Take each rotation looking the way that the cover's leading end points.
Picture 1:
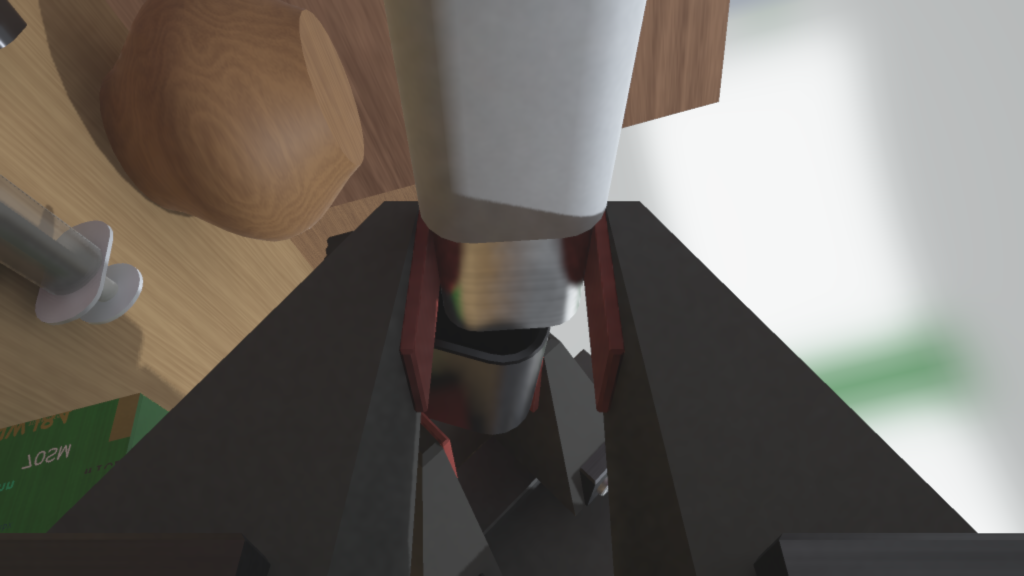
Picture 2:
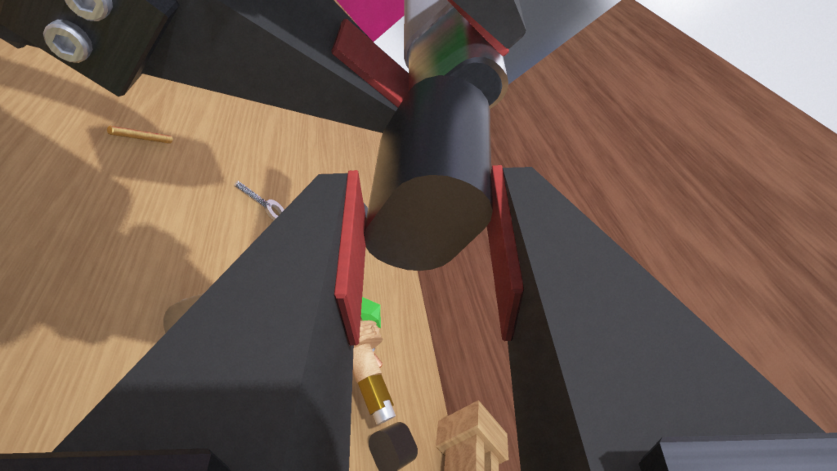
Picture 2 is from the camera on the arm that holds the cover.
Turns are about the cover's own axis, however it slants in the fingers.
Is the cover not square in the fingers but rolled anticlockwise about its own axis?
No
